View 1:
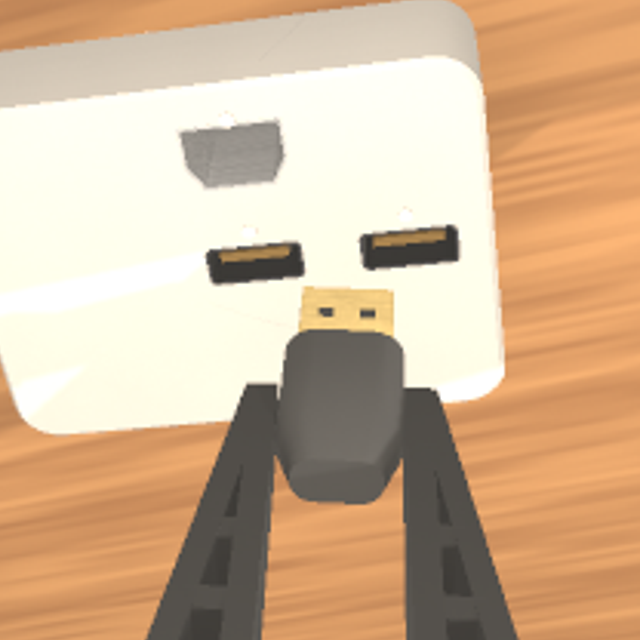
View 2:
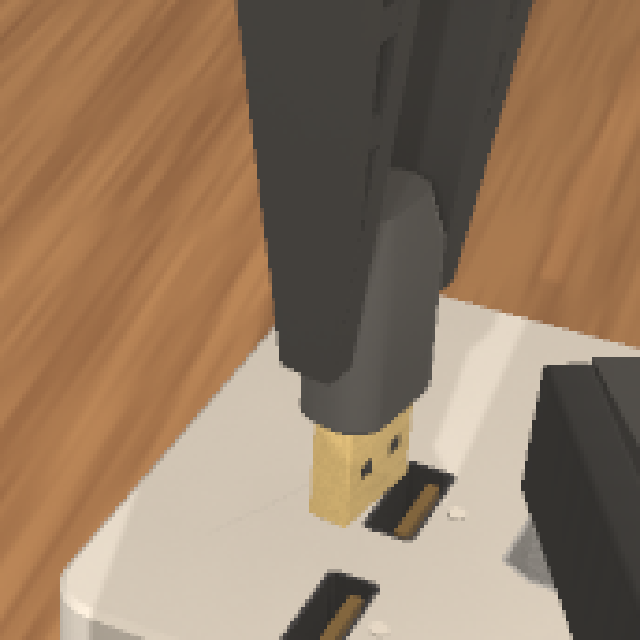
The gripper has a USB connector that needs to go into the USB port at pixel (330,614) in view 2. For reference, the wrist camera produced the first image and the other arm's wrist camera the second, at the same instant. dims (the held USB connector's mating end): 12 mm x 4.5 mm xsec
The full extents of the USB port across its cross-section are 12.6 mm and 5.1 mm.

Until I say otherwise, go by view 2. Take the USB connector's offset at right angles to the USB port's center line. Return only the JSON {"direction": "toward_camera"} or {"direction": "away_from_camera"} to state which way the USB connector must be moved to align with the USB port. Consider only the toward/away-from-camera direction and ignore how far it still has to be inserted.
{"direction": "toward_camera"}
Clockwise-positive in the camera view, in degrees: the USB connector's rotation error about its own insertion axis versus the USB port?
9°
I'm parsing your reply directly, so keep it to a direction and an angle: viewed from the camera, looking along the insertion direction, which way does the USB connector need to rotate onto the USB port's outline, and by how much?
counterclockwise 9°
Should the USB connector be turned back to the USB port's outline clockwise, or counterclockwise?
counterclockwise
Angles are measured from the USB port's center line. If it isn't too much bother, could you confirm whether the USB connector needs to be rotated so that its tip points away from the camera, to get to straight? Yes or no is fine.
Yes
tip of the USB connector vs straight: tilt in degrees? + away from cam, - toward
-2°
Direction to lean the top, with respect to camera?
Toward the camera.
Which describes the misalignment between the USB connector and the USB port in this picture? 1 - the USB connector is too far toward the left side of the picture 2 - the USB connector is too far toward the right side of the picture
2
